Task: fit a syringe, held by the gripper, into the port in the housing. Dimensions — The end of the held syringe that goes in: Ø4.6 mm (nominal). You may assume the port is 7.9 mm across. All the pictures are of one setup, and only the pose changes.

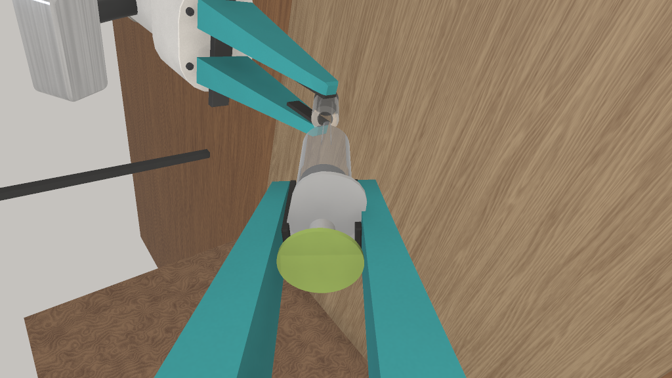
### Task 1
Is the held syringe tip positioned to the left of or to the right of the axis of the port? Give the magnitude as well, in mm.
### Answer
1.2 mm right

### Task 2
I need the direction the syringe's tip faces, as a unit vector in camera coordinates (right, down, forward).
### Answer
[0.00, -0.57, 0.82]

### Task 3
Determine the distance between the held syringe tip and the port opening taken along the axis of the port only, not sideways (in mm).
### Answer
7.8

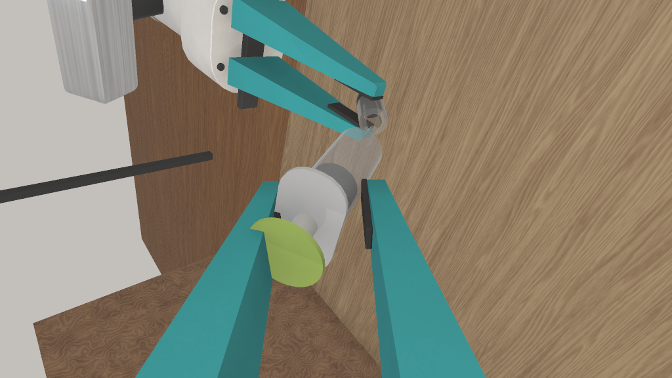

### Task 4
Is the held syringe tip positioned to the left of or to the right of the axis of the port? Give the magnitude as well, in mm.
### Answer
0.7 mm left

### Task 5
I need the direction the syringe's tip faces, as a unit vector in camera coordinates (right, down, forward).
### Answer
[0.36, -0.52, 0.77]

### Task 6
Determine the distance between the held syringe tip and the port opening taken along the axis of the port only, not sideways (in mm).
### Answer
2.1

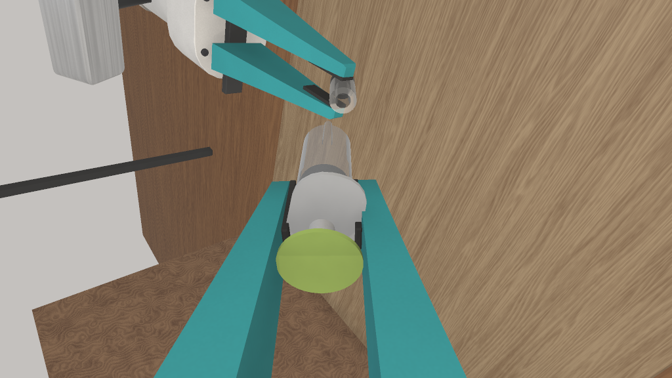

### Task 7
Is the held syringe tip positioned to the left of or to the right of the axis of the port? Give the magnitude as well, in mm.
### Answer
7.1 mm left

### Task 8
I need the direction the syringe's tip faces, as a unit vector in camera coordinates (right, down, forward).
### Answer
[0.01, -0.58, 0.82]

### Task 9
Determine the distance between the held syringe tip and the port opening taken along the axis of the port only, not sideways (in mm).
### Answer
14.7

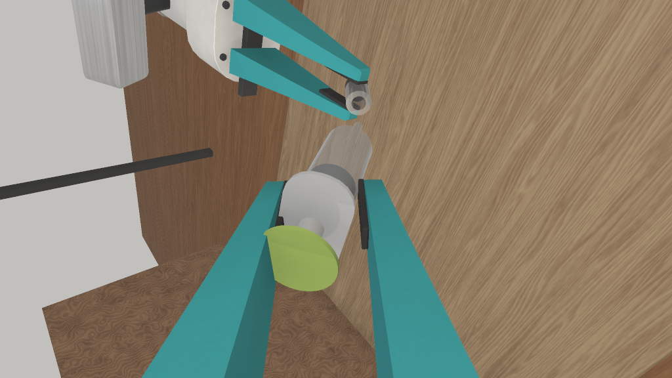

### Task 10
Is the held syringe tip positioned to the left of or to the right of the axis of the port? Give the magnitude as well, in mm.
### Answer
1.4 mm left

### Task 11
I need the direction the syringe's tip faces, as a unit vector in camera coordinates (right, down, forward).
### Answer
[0.24, -0.56, 0.79]

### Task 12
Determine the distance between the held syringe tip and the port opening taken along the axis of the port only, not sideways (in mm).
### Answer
27.5

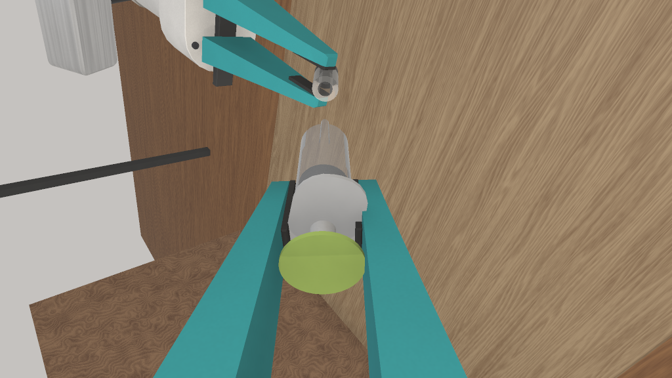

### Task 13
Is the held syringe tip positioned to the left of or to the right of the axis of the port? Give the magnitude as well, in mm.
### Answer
0.9 mm right

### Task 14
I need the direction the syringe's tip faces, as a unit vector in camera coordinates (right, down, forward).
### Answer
[-0.02, -0.59, 0.80]

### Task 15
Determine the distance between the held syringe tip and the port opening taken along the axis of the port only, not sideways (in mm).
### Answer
26.6

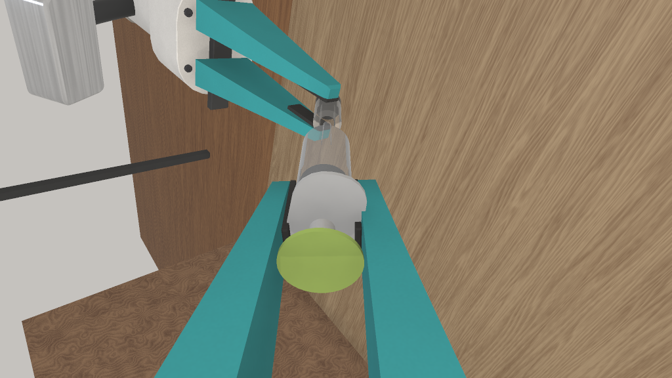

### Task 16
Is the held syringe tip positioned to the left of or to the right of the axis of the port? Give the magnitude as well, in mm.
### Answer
0.0 mm

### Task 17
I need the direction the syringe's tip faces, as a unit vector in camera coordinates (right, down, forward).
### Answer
[0.00, -0.57, 0.82]

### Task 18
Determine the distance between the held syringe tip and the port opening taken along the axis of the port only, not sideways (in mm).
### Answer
1.5

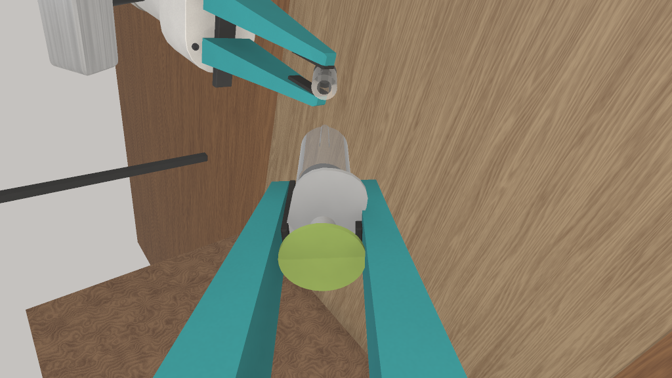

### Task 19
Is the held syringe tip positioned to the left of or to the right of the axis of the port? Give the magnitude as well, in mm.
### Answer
1.3 mm right

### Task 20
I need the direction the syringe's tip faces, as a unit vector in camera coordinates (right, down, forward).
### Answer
[-0.02, -0.55, 0.84]

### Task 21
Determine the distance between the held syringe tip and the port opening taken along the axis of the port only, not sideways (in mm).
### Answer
30.0

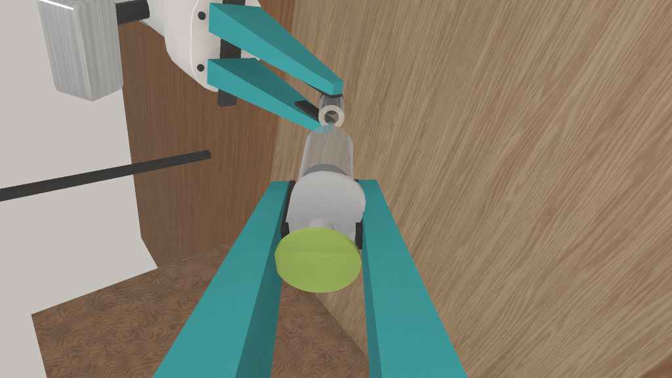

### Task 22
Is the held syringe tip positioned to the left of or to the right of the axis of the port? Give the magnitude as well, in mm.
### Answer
0.0 mm

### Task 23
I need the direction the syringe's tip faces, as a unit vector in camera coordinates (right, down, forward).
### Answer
[0.03, -0.57, 0.82]

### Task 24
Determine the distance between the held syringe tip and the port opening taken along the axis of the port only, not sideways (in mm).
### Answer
18.7
